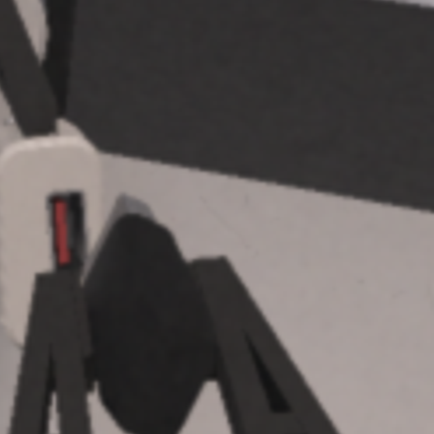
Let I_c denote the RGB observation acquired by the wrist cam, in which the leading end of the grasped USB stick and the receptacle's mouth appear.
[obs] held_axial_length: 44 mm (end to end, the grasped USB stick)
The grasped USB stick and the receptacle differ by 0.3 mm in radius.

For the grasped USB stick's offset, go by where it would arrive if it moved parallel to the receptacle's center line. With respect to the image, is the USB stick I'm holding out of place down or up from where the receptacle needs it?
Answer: up

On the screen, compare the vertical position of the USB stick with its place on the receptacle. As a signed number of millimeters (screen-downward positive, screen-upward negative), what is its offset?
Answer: -6 mm

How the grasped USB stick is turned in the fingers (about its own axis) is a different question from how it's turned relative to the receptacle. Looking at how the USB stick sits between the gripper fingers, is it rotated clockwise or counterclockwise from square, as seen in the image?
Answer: Clockwise

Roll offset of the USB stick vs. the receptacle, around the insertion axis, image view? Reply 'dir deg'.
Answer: cw 30

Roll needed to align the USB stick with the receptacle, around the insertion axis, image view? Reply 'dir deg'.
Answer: ccw 30

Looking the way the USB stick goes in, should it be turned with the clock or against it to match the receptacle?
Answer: Against it

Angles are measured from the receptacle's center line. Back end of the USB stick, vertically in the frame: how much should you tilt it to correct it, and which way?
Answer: 2°, up

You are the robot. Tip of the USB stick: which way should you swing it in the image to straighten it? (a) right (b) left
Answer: b

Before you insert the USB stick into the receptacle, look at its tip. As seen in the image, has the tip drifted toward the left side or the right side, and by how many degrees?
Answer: The right side, 6 degrees

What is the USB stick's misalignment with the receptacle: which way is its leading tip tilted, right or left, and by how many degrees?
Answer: Right, 6 degrees

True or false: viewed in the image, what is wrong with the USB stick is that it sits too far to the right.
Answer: True

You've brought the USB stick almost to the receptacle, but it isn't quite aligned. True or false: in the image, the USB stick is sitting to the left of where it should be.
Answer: False

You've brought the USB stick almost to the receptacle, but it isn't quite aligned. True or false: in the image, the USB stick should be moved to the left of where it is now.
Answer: True
